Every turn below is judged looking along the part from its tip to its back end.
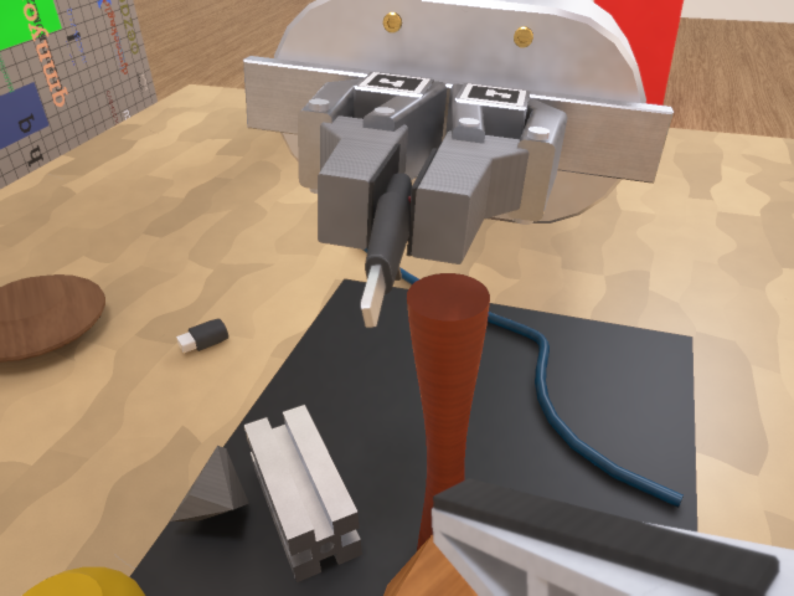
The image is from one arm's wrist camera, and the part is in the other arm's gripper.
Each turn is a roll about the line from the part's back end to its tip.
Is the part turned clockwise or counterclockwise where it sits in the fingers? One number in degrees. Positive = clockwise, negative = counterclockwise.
-13
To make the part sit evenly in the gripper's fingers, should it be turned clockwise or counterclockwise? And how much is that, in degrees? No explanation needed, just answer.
clockwise, 13 degrees
